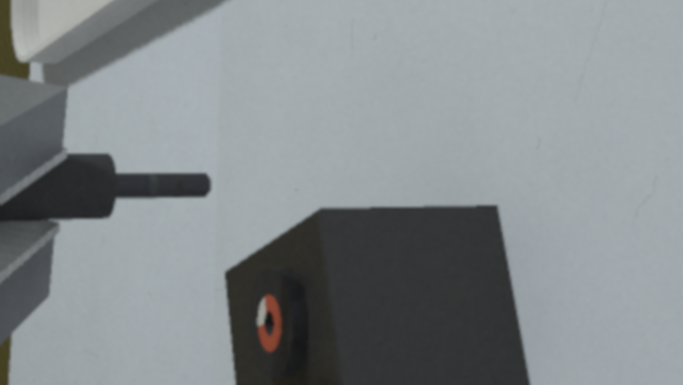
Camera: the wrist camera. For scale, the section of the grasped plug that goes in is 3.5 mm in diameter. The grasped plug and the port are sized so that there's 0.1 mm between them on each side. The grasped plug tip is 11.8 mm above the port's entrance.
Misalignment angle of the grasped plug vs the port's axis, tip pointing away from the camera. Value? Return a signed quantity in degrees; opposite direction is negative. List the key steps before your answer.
If it were straight, the grasped plug would be seen about 70° from end-on
It's seen about 69° from end-on
Its rear end leans 70 - 69 = 1° nearer to the camera, so its tip points further from the camera
Answer: 1
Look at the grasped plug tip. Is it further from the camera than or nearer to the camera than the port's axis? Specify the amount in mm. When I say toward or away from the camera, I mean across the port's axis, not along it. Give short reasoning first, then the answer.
Tip at x=208, y=185, port at x=269, y=323
Gap along the axis ≈ 11.8 mm
Pushed straight in, it lands at x=285, y=184
Its miss has a component of 18.6 px nearer to the camera
Scale that way ≈ 2.78 px/mm
Offset = 18.6 / 2.78 = 6.7 mm
Answer: nearer, 6.7 mm
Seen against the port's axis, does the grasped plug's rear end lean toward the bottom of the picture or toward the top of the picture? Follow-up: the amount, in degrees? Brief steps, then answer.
Tip at x=208, y=185
20 mm back along its center line: x=59, y=186
If it were straight, that would be at x=58, y=185
The difference has a component of 1.3 px toward the bottom of the picture
At about 7.68 px/mm, that's 1.3 / 7.68 = 0.2 mm
Its rear end leans asin(0.2 / 20) = 1° that way, so its tip points toward the top of the picture
Answer: down, 1 degree
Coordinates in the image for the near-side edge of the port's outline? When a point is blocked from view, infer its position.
x=274, y=323
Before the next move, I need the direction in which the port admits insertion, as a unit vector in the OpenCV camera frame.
[0.80, 0.04, 0.59]
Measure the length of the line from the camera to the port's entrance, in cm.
16.8 cm
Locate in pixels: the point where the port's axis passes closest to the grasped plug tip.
x=192, y=329
